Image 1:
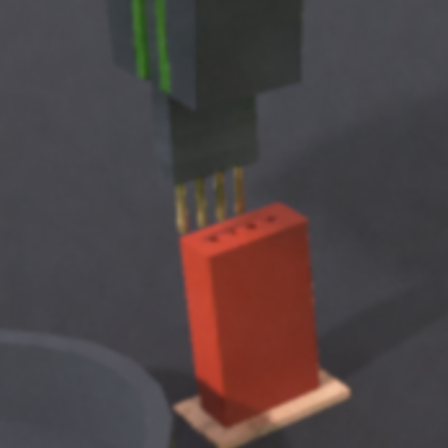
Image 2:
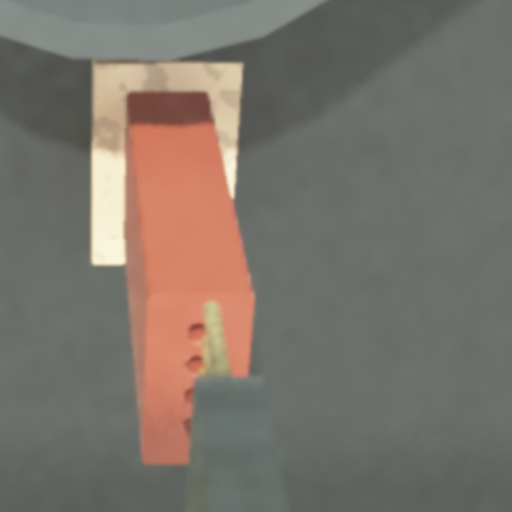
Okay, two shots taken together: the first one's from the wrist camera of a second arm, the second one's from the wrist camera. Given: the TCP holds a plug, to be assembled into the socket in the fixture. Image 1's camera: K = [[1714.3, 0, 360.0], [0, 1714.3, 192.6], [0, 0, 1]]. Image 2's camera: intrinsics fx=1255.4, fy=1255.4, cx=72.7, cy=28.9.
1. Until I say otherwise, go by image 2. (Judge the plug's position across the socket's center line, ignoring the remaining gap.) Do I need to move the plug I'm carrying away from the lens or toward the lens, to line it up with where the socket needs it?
I need to move it away from the lens.

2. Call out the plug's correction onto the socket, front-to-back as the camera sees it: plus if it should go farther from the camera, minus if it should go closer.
+3.8 mm

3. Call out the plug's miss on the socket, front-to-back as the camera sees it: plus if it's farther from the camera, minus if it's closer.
-3.8 mm

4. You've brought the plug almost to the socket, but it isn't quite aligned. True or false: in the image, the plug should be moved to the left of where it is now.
True

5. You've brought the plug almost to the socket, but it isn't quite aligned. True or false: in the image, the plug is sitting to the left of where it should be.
False

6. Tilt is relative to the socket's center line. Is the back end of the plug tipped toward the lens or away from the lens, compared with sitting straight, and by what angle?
Away from the lens, 3°
